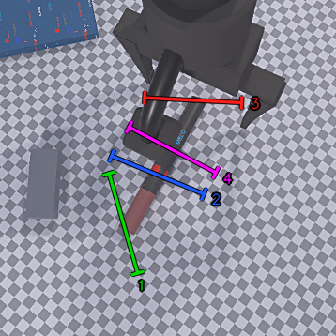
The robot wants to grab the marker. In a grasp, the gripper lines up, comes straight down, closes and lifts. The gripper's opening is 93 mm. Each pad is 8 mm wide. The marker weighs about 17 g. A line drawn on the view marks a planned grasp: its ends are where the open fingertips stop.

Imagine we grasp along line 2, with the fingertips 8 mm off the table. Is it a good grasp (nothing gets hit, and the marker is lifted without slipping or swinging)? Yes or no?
Yes
